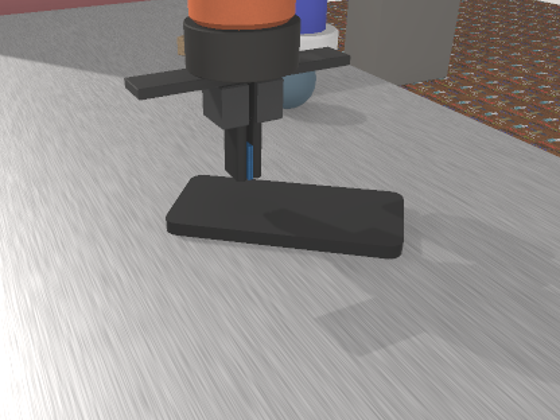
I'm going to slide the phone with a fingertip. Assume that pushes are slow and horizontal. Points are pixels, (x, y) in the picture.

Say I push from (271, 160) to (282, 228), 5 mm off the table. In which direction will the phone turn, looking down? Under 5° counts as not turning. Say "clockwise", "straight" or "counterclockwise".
counterclockwise
